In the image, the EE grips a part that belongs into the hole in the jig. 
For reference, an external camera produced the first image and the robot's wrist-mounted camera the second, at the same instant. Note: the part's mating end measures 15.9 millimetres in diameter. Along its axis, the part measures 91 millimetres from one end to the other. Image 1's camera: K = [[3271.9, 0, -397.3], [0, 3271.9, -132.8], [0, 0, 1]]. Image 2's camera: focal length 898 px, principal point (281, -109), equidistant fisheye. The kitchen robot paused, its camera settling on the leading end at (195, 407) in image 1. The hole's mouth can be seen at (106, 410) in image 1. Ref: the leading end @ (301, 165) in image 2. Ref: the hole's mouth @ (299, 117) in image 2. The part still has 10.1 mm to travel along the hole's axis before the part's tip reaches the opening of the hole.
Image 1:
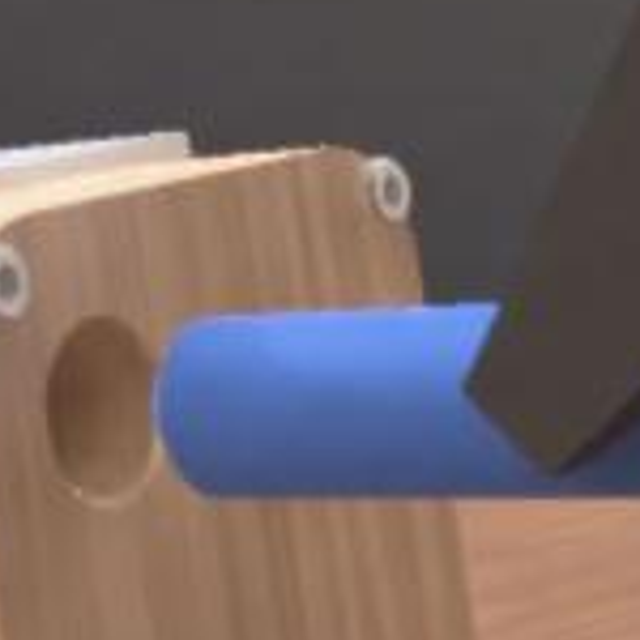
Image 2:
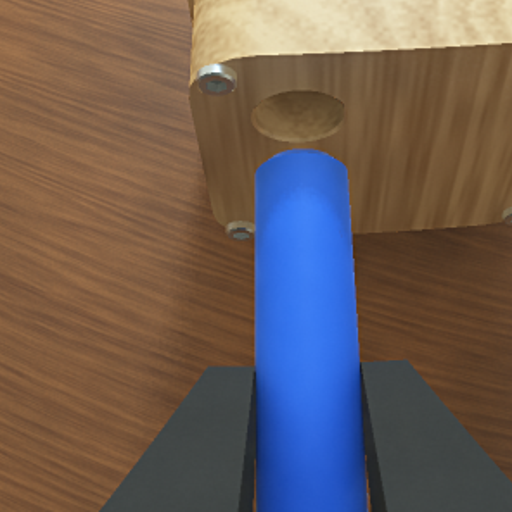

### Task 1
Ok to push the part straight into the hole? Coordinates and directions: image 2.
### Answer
Yes. It's lined up and straight, so guide it straight in.
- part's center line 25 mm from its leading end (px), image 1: (435, 402)
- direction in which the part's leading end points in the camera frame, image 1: [-0.68, 0.14, 0.72]
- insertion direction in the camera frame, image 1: [-0.68, 0.14, 0.72]
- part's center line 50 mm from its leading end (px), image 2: (310, 449)
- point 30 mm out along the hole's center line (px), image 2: (305, 270)
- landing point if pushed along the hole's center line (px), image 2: (299, 117)
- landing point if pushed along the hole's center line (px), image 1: (106, 410)
